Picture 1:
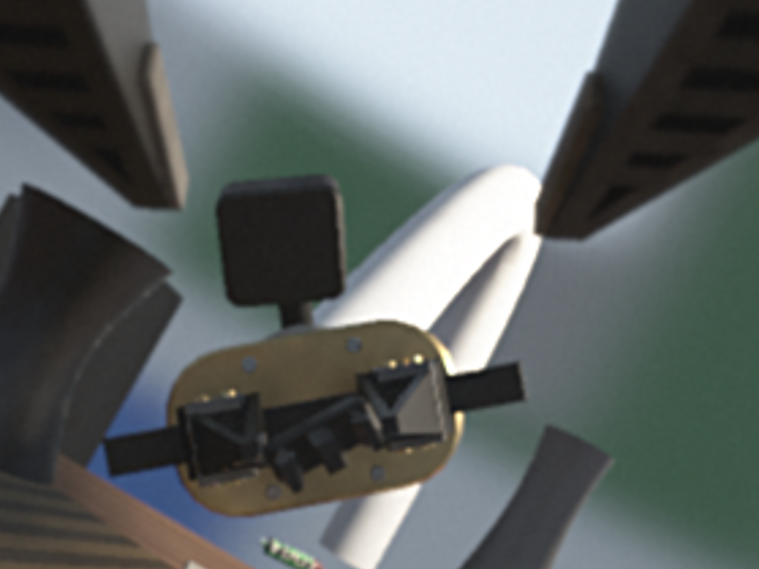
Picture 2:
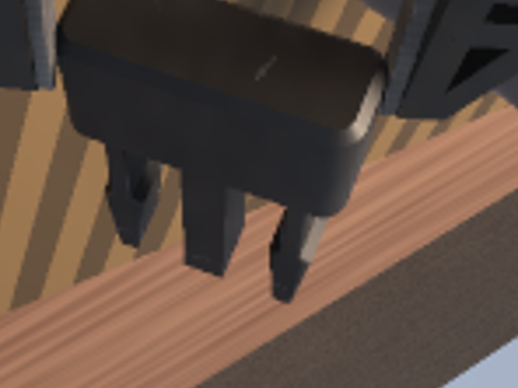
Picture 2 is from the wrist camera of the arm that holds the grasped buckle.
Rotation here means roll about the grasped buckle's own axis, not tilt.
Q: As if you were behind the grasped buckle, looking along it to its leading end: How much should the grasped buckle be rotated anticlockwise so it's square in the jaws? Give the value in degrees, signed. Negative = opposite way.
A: 17

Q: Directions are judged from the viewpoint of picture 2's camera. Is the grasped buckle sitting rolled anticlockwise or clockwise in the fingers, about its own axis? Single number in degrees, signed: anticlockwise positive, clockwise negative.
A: -17

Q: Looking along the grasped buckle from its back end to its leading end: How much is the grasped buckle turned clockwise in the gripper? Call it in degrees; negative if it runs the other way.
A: 17

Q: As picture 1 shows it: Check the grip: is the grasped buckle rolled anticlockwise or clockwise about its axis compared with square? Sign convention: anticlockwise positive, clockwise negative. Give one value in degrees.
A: 17
